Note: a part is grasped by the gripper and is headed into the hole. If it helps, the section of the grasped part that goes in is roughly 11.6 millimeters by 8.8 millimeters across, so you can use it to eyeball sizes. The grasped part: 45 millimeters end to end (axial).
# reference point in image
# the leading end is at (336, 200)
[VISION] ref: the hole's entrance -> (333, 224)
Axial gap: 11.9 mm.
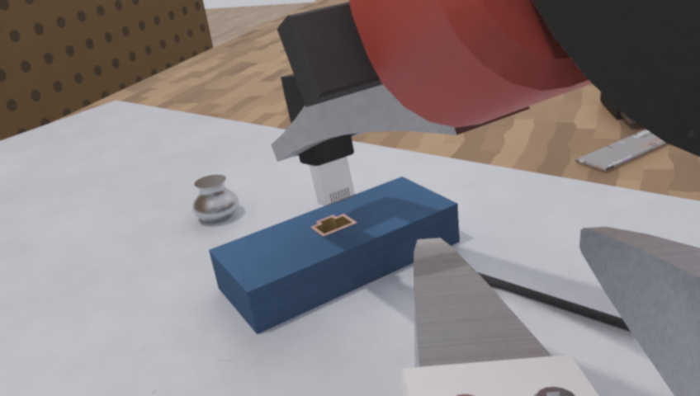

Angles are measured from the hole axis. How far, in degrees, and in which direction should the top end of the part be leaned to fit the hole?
4° to the right
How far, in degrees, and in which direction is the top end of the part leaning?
4° to the left
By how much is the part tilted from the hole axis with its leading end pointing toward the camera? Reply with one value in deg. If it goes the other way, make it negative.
+10
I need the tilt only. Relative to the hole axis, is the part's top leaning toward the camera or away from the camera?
Away
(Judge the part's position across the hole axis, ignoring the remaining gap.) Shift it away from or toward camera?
Away
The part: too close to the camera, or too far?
Too close
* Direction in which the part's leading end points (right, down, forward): [0.21, 0.94, 0.27]
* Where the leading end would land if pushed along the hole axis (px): (341, 230)
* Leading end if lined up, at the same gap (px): (329, 195)
